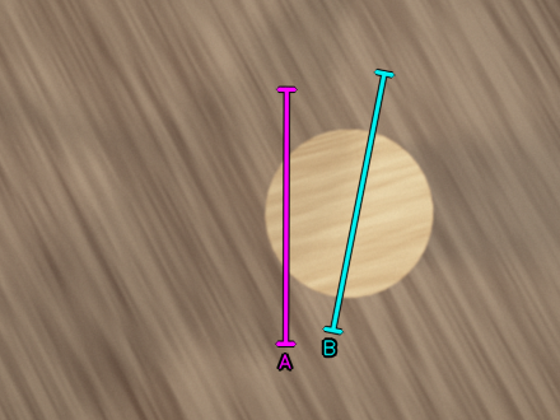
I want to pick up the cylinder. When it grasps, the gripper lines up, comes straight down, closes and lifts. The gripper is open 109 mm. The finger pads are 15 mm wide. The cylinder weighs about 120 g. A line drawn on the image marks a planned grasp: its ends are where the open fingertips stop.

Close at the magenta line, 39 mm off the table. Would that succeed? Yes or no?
No
